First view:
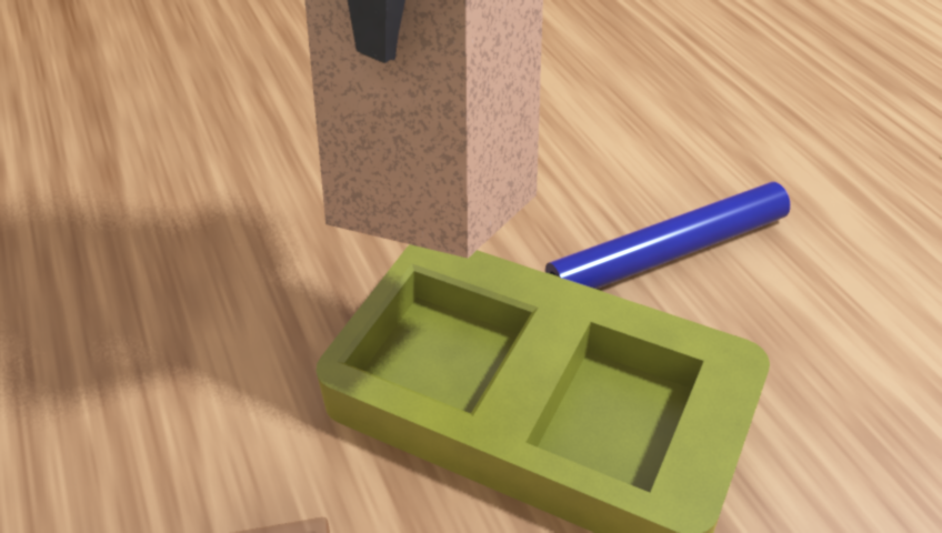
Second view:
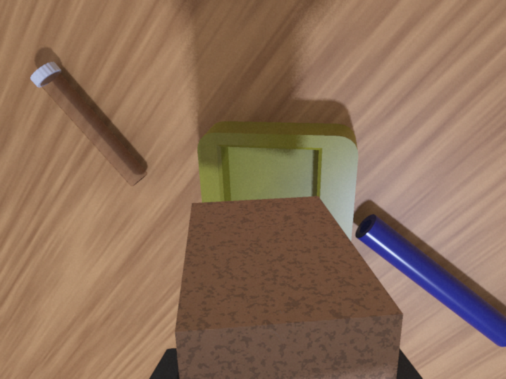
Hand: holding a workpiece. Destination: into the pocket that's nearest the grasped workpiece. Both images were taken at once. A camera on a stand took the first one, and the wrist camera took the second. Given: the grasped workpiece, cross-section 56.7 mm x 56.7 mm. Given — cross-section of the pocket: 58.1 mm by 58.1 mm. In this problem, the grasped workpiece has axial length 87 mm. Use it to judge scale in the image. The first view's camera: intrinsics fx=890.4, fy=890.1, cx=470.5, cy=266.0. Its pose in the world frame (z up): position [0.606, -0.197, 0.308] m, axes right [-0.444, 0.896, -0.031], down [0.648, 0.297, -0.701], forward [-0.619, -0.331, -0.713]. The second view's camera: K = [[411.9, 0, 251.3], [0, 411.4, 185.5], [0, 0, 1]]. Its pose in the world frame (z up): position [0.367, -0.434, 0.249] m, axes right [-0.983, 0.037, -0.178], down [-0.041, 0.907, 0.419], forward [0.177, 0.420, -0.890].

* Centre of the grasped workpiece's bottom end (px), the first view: (434, 209)
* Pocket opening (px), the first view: (439, 333)
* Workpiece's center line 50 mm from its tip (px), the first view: (430, 75)
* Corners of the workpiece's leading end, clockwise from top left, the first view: (325, 224), (407, 169), (536, 195), (467, 258)
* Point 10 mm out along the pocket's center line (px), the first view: (438, 318)
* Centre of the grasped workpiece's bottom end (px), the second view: (257, 256)
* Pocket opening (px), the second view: (268, 194)
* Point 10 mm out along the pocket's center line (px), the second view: (266, 201)
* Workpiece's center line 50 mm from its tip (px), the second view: (271, 323)
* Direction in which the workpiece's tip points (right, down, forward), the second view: [-0.09, -0.32, 0.94]
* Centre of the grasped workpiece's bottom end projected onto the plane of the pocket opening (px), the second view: (275, 194)
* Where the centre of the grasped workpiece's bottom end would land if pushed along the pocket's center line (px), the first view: (444, 327)

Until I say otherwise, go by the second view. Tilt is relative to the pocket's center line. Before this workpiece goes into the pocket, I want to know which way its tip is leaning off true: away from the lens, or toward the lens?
Away from the lens

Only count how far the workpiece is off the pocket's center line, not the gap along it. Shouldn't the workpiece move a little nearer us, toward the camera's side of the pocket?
No

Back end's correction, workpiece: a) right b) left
b

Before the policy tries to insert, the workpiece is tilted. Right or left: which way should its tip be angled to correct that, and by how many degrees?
Right, 13 degrees

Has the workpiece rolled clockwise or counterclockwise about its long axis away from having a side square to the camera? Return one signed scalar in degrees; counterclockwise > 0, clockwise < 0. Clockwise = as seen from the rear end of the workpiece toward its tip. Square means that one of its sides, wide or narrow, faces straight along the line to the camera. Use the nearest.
-10

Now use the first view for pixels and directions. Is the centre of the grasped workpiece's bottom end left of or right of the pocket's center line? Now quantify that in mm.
Right, 2 mm

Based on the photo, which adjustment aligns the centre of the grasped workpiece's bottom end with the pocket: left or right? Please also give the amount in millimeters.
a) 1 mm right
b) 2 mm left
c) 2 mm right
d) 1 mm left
b
